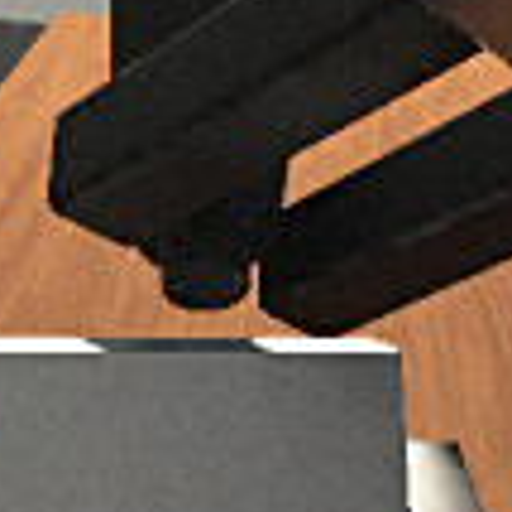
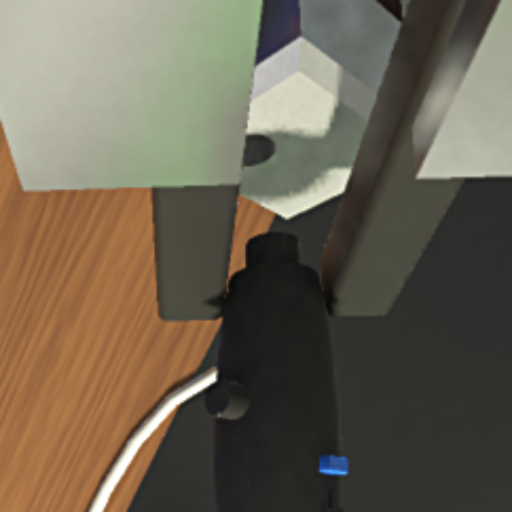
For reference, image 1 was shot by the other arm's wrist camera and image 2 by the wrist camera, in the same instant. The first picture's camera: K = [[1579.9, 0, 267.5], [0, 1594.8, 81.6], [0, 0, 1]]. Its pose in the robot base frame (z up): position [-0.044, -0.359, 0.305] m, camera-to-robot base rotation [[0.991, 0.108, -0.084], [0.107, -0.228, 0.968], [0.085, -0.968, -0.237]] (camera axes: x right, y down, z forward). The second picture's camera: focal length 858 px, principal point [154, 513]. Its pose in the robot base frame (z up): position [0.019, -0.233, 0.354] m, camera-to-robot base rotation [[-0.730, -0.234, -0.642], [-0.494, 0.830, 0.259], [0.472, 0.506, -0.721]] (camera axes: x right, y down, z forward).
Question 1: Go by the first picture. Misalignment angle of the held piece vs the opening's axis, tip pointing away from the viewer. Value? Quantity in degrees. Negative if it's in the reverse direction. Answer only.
-3
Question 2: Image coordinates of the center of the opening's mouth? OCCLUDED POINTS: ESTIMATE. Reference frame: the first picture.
[257, 432]
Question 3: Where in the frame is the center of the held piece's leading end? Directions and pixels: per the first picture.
[206, 288]
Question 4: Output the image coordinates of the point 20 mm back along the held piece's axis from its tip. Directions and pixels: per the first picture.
[202, 95]
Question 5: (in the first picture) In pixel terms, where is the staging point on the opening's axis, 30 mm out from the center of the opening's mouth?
[258, 109]
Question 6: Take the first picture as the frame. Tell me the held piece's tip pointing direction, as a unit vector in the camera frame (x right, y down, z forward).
[0.04, 0.76, -0.65]
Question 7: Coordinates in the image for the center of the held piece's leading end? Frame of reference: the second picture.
[272, 242]
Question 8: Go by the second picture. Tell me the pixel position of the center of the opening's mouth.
[247, 150]
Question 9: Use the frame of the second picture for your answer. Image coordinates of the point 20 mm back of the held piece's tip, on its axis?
[275, 387]
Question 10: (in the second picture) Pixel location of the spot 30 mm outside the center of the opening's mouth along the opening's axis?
[254, 363]
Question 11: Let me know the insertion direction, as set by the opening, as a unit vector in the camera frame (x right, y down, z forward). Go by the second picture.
[-0.02, -0.99, 0.16]
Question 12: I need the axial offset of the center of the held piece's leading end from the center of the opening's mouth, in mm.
12.0 mm
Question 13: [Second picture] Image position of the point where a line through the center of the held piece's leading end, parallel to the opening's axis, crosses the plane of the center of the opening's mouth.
[269, 160]
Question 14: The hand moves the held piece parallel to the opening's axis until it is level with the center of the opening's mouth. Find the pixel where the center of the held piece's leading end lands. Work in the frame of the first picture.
[202, 429]
